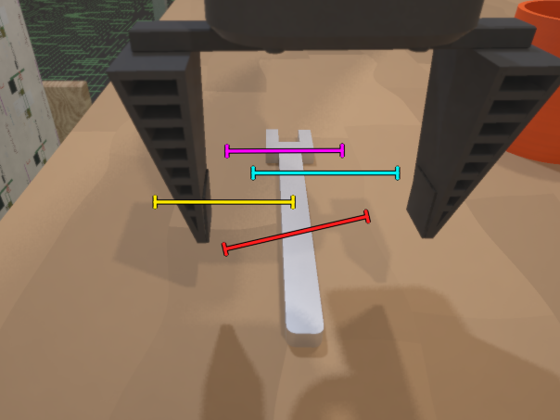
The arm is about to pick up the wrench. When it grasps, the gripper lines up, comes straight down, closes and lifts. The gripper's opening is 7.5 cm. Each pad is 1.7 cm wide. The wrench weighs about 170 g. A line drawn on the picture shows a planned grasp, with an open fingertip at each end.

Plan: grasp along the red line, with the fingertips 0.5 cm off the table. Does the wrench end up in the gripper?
Yes
